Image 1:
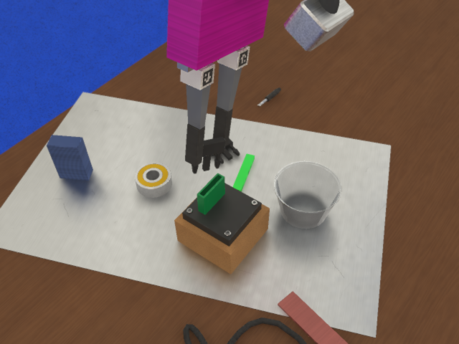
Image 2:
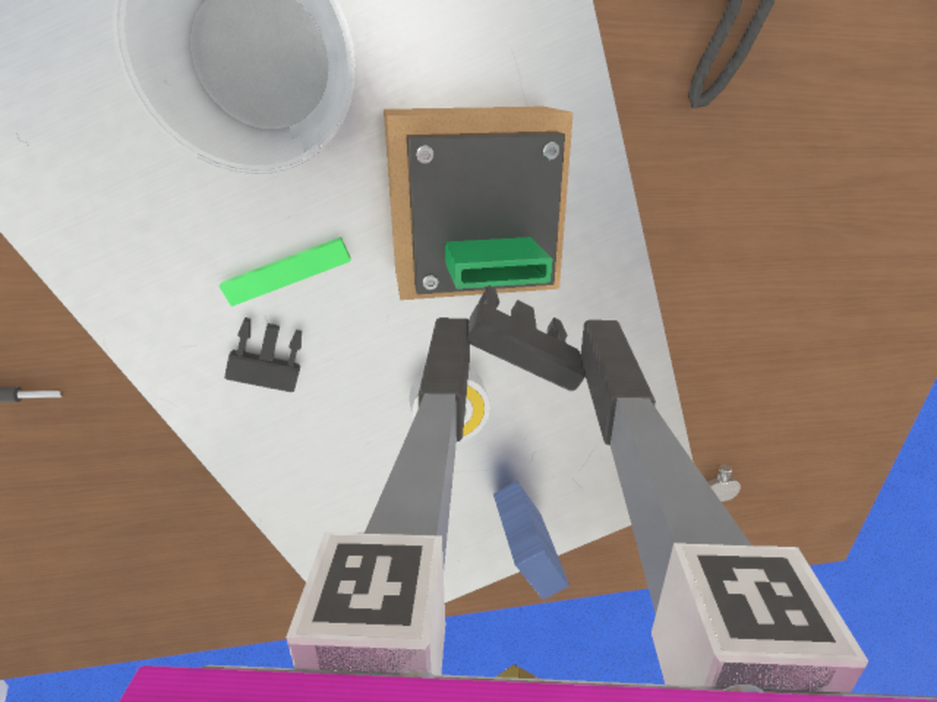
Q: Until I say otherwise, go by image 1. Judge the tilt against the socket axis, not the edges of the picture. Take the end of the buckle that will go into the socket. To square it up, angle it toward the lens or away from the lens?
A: Away from the lens
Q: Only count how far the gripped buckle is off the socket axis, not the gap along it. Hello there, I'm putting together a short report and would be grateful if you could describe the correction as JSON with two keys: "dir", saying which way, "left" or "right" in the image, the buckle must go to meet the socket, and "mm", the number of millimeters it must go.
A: {"dir": "right", "mm": 4.0}
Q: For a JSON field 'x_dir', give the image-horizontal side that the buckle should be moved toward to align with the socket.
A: right
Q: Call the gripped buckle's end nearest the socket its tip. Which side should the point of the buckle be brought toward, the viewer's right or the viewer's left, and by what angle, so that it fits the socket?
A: The viewer's right, 8°
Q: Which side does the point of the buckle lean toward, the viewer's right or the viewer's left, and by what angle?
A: The viewer's left, 8°
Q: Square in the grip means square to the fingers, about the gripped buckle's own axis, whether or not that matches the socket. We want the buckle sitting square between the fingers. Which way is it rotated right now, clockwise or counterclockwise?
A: Right now it's rotated clockwise, by 27°.
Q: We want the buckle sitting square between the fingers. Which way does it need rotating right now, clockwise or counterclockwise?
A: It needs rotating counterclockwise, by 27°.
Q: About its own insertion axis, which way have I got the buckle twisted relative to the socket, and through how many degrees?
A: Clockwise, through 27 degrees.
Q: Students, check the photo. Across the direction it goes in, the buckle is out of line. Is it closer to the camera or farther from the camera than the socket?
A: Farther
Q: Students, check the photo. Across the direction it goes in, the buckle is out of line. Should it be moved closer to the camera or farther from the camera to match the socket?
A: Closer
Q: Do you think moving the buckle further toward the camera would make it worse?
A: No
